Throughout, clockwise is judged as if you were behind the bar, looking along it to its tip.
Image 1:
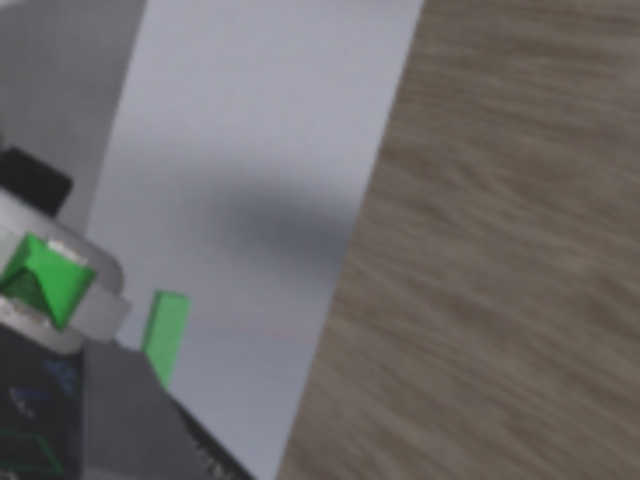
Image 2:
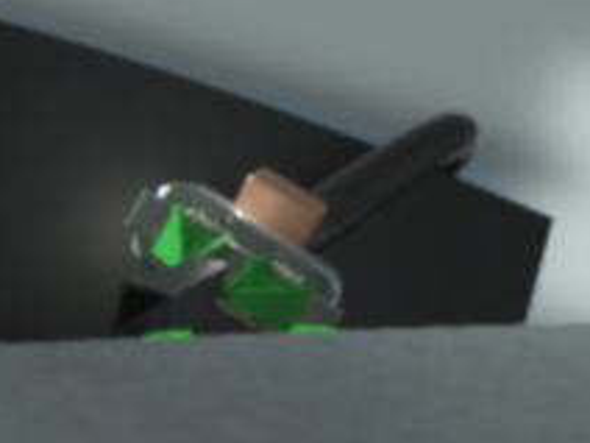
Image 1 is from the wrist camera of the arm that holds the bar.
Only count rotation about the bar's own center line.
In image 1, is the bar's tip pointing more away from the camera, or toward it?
Away
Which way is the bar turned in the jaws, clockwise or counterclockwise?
Clockwise
